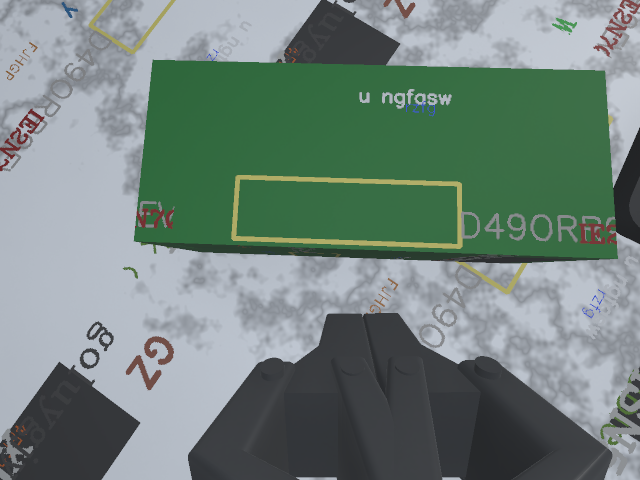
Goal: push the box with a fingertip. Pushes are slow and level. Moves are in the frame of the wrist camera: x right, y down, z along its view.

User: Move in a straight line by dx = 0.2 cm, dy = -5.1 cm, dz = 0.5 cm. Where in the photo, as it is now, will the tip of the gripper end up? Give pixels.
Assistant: (366, 168)

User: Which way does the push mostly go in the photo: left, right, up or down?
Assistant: up

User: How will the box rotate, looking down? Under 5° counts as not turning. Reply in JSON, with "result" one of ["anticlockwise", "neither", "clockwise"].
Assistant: {"result": "neither"}
